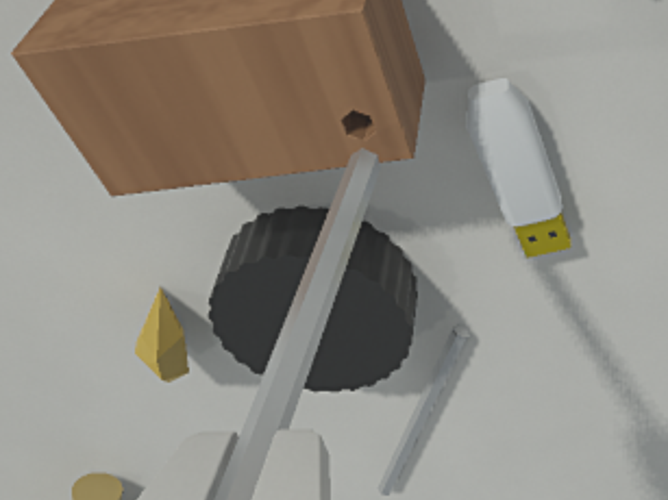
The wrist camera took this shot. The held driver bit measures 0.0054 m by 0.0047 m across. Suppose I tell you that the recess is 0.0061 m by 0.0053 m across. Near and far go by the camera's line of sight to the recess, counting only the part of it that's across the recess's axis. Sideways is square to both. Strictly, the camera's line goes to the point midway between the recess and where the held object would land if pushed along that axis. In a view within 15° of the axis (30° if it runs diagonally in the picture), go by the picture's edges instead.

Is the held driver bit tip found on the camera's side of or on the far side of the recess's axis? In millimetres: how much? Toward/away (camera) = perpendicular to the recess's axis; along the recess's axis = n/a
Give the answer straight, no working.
Far side, 2.2 mm

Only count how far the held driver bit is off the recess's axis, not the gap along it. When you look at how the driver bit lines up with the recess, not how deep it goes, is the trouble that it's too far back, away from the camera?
Yes

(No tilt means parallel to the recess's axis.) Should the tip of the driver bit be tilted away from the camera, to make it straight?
Yes

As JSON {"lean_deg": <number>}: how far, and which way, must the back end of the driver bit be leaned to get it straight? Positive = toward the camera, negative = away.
{"lean_deg": 3}

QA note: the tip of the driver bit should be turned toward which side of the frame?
Left

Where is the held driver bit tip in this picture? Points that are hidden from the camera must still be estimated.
(366, 160)

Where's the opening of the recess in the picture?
(358, 125)

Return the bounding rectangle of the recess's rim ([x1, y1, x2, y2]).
[342, 111, 374, 139]

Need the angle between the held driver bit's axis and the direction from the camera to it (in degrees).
38°

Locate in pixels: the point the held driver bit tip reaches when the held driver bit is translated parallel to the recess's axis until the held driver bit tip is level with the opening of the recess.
(370, 140)
